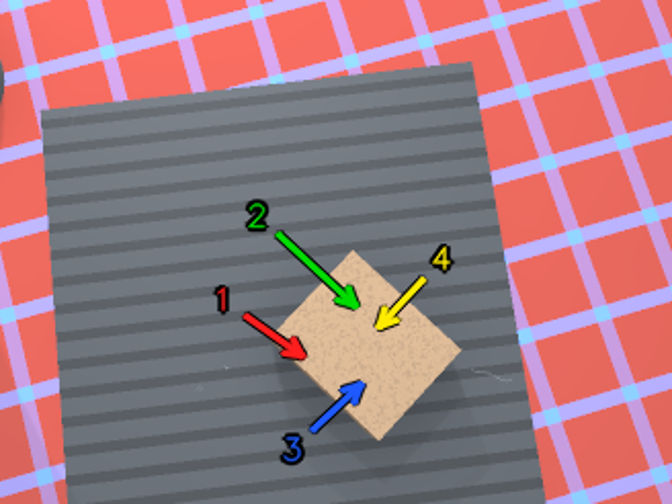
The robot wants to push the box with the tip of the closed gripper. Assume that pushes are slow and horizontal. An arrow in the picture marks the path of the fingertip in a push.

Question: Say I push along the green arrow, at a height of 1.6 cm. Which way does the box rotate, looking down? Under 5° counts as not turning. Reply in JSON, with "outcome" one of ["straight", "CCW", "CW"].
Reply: {"outcome": "CW"}
